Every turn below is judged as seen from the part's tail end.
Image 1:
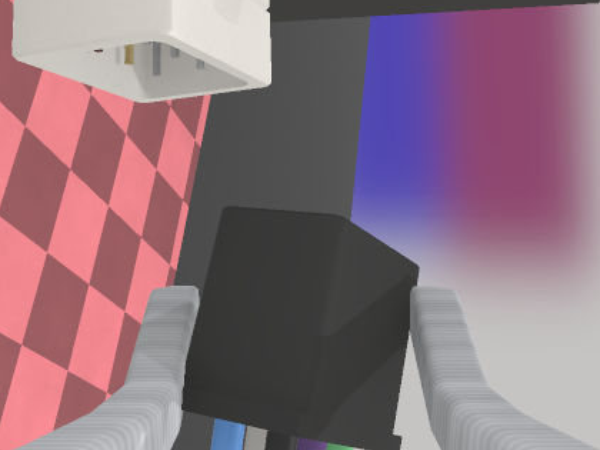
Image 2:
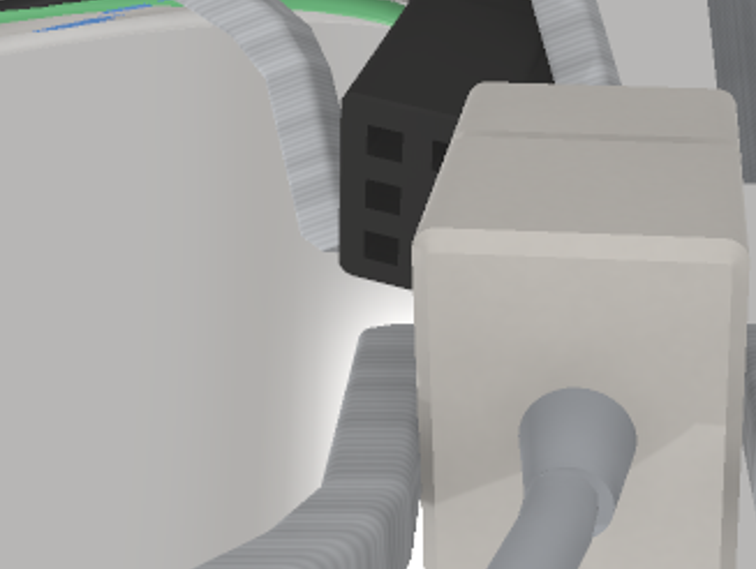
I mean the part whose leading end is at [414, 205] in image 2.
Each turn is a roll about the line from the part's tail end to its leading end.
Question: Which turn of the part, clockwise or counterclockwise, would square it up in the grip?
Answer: clockwise

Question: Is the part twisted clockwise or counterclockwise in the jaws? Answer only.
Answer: counterclockwise
